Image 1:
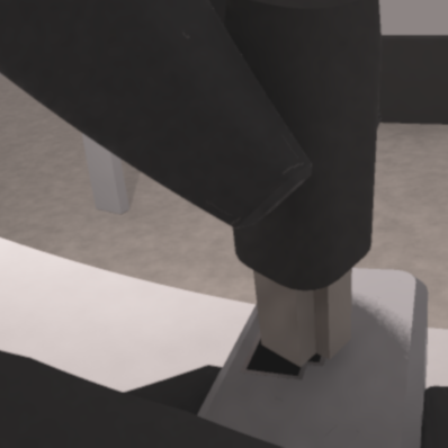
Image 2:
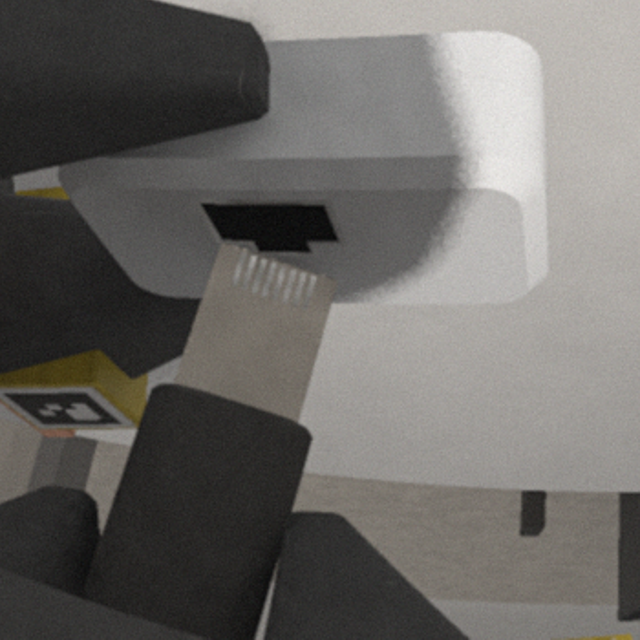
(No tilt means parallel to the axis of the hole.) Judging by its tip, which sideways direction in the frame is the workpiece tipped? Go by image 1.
Left

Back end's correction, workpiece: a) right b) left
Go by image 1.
b

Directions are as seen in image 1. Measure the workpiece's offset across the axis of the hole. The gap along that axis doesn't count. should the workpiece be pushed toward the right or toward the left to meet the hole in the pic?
toward the left

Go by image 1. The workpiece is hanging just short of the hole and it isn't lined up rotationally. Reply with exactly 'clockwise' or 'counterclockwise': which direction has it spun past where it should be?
clockwise

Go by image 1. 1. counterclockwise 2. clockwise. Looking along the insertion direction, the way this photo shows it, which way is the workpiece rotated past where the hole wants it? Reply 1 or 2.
2

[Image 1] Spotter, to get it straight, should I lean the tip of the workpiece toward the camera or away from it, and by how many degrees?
Toward the camera, 10°

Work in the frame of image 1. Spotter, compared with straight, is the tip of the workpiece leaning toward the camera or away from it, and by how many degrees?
Away from the camera, 10°

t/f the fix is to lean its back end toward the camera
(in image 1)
false

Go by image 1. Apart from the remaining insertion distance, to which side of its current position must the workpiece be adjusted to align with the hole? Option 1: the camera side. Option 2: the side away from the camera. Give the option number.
2

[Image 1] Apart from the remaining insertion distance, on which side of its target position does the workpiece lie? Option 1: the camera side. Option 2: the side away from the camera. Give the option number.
1

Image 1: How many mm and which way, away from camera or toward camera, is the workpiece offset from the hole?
1.2 mm toward the camera.
